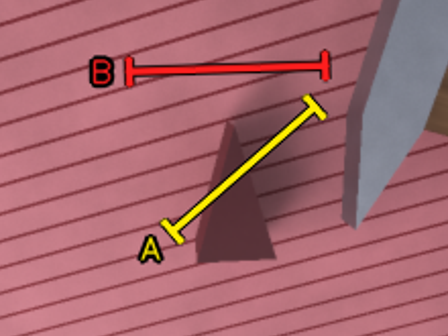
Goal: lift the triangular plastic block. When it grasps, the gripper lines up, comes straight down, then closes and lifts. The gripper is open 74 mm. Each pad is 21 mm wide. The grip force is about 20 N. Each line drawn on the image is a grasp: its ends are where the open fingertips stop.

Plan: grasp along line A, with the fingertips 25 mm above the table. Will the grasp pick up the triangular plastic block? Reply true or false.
true
